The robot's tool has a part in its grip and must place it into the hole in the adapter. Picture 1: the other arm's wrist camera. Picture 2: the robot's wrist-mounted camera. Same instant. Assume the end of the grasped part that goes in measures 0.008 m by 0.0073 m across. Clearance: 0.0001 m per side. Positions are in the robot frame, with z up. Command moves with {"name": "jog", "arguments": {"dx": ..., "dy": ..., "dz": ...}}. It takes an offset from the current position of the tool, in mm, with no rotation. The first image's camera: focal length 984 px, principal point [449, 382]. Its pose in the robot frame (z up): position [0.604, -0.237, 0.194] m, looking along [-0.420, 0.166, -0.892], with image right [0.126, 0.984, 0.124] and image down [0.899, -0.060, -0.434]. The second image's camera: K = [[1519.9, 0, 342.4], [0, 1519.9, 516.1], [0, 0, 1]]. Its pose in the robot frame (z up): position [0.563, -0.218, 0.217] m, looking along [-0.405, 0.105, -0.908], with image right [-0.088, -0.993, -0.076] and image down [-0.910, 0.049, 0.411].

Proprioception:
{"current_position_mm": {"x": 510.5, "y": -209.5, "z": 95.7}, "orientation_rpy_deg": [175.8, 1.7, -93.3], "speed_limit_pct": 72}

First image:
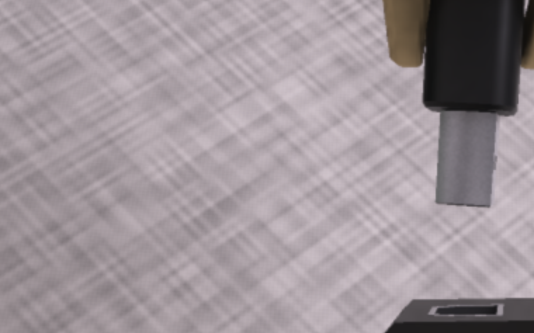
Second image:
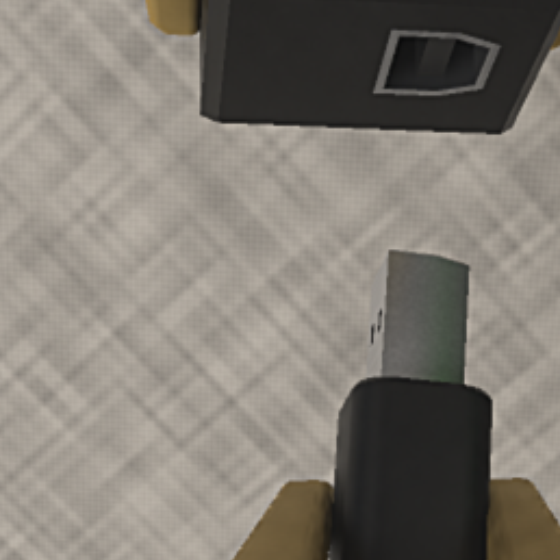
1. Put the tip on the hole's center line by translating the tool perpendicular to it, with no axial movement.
{"name": "jog", "arguments": {"dx": 7.9, "dy": -2.5, "dz": 10.3}}
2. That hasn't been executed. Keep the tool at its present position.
{"name": "jog", "arguments": {"dx": 0.0, "dy": 0.0, "dz": 0.0}}
